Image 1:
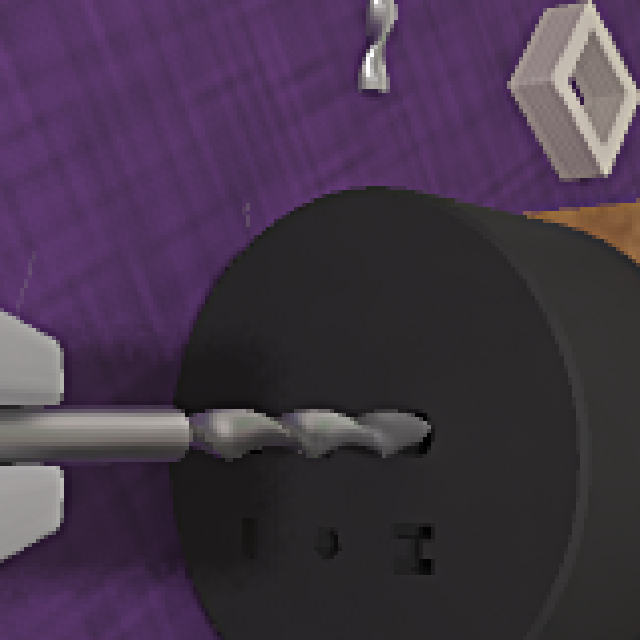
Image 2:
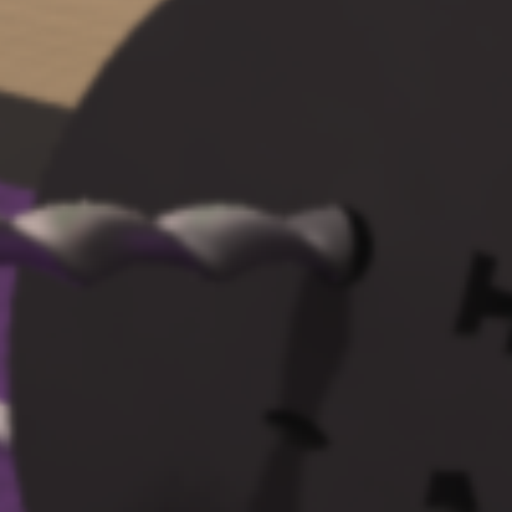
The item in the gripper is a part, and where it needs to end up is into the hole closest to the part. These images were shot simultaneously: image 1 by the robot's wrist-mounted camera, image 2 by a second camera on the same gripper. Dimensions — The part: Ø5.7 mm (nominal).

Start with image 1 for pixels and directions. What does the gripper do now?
It's lined up and straight, so push it straight in.

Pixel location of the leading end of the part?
(413, 433)

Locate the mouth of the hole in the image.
(413, 434)

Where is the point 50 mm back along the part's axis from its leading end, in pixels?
(123, 434)

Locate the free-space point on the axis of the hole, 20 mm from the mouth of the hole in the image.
(312, 434)

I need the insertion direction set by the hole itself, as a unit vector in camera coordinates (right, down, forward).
[0.73, 0.00, 0.68]

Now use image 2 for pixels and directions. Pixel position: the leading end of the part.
(338, 245)

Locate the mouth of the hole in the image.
(340, 246)

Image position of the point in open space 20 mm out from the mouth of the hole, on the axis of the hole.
(166, 247)

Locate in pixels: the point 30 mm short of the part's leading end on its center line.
(67, 245)

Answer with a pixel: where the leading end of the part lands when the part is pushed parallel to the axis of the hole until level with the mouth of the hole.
(339, 245)

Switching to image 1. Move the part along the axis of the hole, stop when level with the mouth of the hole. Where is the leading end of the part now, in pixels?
(414, 433)
